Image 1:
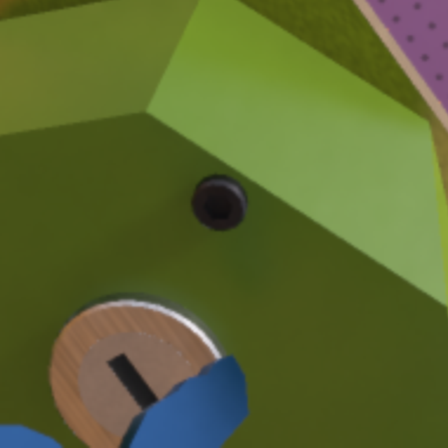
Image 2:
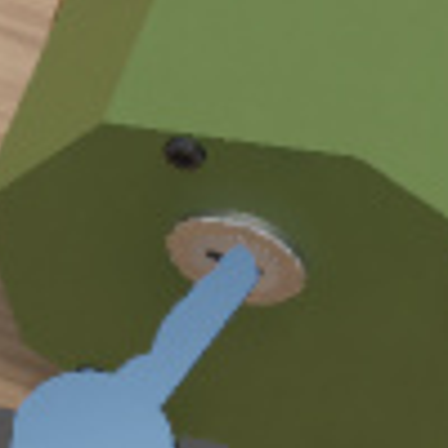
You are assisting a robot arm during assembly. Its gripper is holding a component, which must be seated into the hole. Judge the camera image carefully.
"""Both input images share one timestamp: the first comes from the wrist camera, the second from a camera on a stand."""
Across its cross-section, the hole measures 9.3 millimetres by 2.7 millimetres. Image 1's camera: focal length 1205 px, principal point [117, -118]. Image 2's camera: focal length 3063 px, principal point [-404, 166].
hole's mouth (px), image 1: [137, 387]
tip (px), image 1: [232, 368]
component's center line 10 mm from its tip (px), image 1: [190, 411]
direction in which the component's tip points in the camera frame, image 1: [0.52, -0.10, 0.85]
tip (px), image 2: [245, 251]
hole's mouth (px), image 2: [234, 263]
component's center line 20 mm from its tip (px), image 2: [169, 348]
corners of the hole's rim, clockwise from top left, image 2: [209, 248], [264, 269], [260, 278], [205, 256]
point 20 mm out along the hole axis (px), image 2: [196, 363]
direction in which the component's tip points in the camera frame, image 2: [0.63, -0.74, 0.24]
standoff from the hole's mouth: 7 mm
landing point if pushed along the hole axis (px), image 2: [258, 217]
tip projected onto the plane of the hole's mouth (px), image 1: [238, 334]
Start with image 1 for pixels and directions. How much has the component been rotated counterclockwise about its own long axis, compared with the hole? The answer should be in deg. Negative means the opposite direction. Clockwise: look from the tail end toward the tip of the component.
2
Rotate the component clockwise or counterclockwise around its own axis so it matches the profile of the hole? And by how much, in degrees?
clockwise, 2°
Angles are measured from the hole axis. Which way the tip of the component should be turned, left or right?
It should be turned to the left.
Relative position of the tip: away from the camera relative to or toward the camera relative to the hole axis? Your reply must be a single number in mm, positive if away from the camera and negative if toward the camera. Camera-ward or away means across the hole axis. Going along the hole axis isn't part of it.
-11
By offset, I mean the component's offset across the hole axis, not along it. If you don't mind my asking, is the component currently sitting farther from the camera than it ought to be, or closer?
closer
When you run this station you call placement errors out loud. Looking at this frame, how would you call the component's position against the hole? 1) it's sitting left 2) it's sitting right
2
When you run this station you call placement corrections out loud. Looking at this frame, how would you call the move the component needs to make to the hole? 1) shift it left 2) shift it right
1
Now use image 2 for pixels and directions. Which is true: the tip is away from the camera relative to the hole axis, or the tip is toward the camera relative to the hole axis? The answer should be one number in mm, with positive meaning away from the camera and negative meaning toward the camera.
-15
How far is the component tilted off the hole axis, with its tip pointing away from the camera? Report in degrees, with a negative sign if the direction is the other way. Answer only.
-12
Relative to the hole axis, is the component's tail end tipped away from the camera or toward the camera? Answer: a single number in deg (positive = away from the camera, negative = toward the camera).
12
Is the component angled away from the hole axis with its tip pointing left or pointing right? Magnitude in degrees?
right, 16°
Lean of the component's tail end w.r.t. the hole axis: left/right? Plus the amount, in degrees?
left, 16°
